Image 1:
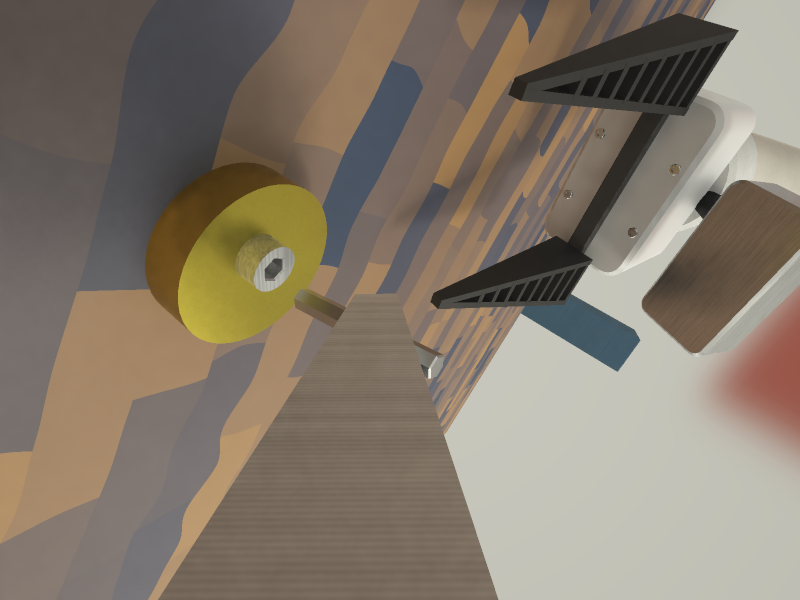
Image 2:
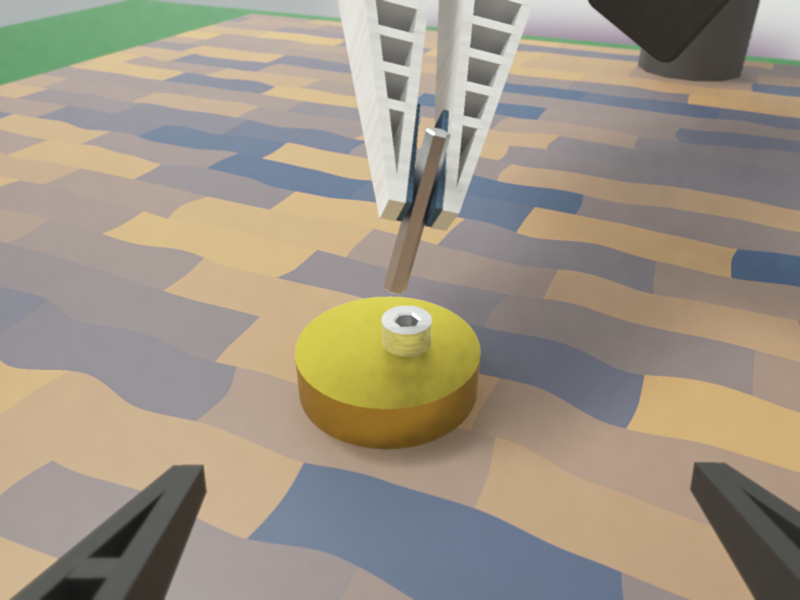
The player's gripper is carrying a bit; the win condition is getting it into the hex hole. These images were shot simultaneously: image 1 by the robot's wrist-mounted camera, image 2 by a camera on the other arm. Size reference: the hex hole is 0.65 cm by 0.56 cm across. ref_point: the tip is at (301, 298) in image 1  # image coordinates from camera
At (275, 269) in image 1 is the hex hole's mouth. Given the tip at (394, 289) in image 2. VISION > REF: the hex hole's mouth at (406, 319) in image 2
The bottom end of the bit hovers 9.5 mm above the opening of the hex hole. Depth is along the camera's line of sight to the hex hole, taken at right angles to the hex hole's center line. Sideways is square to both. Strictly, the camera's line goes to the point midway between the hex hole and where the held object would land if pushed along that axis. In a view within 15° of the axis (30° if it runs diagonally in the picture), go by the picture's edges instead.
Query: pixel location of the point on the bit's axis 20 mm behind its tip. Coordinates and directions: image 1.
(360, 327)

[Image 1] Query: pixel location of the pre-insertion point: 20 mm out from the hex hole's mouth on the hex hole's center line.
(332, 311)

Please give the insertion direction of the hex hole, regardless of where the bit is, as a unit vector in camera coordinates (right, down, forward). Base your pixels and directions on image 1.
[-0.78, -0.52, 0.35]

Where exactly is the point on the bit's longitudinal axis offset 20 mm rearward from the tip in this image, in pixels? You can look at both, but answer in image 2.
(414, 217)

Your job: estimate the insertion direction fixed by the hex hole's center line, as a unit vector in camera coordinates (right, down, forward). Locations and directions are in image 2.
[0.00, 0.84, 0.54]

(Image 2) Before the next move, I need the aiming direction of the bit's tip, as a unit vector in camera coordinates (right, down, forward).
[-0.24, 0.84, 0.49]

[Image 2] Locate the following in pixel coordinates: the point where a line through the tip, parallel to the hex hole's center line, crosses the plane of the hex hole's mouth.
(394, 320)

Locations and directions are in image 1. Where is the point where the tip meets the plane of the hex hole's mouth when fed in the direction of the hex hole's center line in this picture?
(275, 278)

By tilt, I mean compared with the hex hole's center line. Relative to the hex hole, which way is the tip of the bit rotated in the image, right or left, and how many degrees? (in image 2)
Left, 14 degrees

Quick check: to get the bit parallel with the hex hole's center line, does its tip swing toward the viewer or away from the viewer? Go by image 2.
away

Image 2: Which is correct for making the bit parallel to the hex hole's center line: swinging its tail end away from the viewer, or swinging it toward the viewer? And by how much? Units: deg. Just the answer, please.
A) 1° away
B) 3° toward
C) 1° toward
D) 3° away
B

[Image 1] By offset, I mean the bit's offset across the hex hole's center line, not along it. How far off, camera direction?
3 mm too far from the camera.

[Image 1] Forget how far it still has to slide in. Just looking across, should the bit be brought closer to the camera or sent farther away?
closer
